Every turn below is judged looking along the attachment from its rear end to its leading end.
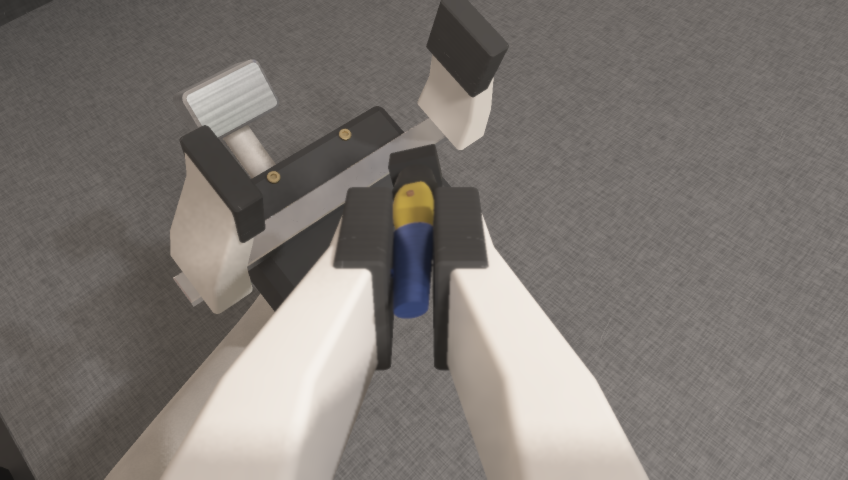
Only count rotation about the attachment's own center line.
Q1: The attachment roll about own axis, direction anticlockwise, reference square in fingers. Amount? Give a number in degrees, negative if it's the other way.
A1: +13.1
